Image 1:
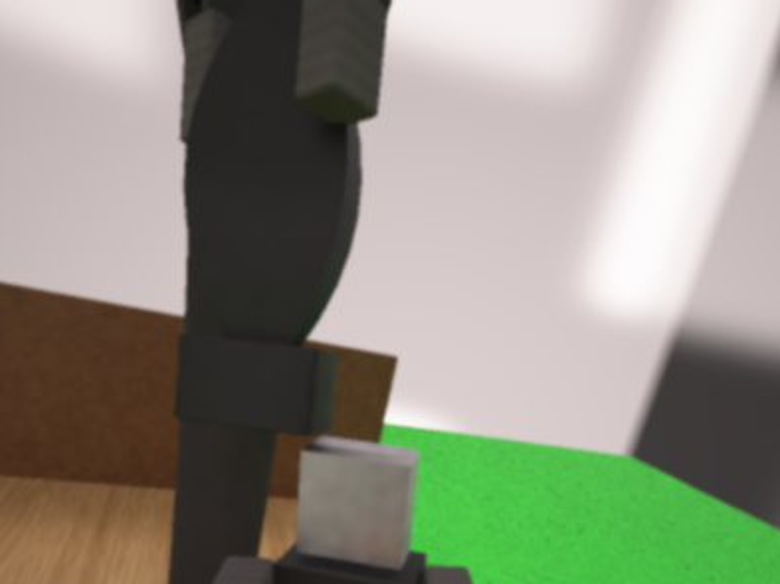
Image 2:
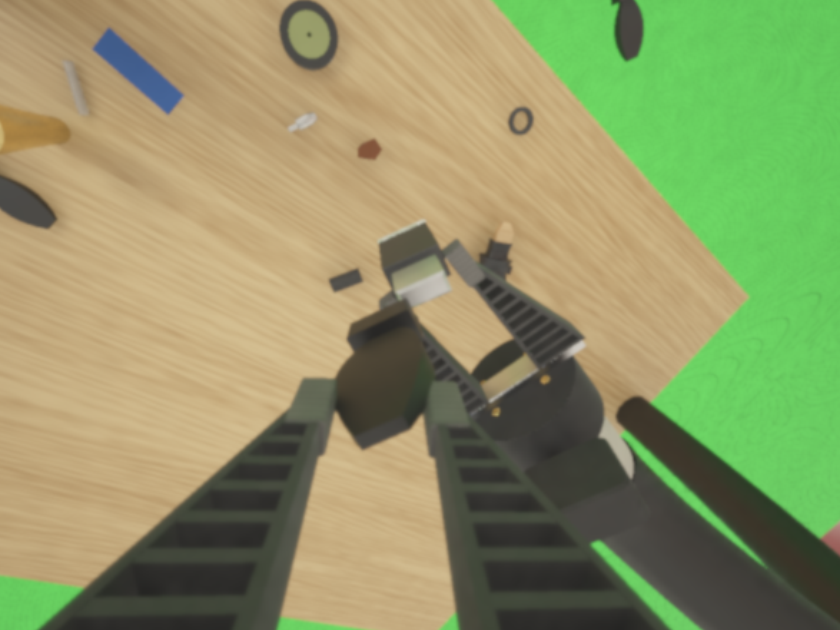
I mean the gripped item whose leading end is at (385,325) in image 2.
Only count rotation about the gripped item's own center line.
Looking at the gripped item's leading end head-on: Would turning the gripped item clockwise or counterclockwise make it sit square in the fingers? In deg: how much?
29 deg counterclockwise
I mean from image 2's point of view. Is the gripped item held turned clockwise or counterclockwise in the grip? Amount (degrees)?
29 deg counterclockwise
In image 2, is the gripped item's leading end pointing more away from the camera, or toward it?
Away
